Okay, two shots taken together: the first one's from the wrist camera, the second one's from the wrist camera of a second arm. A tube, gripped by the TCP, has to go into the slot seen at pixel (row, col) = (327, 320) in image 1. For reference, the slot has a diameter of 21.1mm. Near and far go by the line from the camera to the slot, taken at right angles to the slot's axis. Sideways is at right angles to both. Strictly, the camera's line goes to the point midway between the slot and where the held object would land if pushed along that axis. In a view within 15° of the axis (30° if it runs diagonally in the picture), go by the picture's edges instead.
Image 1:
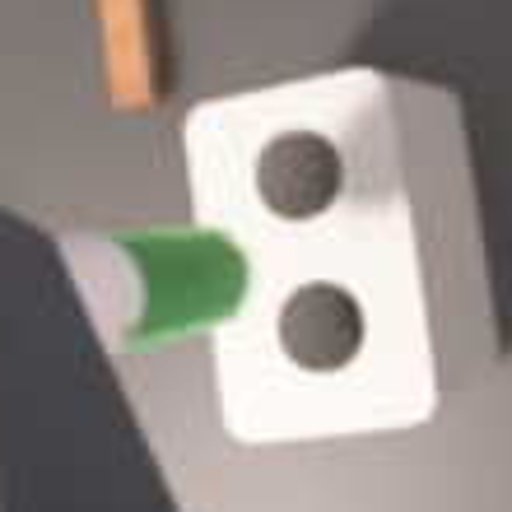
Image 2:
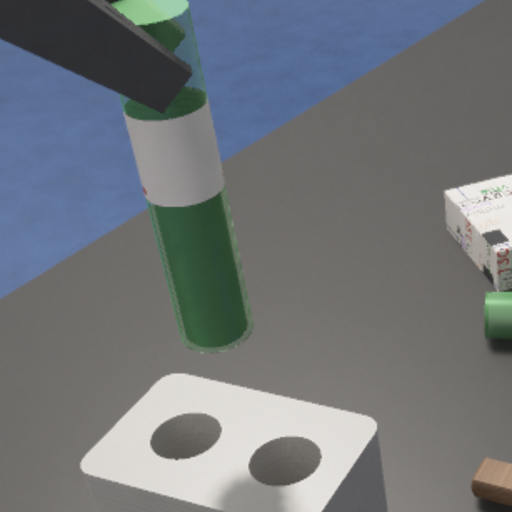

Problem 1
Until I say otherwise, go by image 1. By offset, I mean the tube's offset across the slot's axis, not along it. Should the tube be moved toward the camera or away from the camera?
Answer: toward the camera

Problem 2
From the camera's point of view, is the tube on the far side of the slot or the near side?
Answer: The far side

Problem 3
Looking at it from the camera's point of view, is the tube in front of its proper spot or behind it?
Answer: behind

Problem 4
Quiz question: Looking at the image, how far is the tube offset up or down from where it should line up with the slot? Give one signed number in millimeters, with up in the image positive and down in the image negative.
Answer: +16 mm

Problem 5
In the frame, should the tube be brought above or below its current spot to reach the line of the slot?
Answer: Below

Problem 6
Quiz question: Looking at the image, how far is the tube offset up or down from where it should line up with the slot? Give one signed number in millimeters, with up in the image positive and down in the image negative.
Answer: +16 mm
